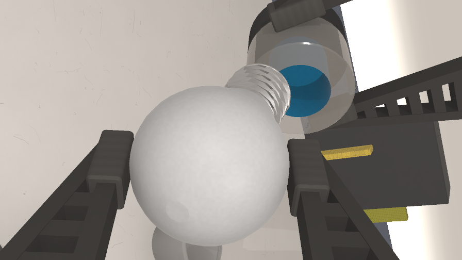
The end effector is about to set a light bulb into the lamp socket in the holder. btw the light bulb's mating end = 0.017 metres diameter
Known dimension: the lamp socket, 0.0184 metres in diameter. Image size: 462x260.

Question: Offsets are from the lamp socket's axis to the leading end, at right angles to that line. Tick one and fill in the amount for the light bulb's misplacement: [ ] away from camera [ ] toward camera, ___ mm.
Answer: Toward camera, 10 mm
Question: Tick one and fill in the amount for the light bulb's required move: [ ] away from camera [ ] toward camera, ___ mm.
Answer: Away from camera, 10 mm
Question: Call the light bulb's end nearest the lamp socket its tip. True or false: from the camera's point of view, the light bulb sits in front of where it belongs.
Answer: True
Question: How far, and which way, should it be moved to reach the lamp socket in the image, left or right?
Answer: 11 mm right
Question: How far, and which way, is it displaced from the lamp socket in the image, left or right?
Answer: 11 mm left
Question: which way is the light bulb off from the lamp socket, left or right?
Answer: left
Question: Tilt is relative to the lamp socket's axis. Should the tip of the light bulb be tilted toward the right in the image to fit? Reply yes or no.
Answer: no
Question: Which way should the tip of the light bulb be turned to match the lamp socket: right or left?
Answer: Left
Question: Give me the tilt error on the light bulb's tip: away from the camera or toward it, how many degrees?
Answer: Away from the camera, 10°
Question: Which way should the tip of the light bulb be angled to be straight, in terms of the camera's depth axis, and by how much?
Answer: Toward the camera, 10°
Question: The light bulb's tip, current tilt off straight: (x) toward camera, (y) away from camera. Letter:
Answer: y
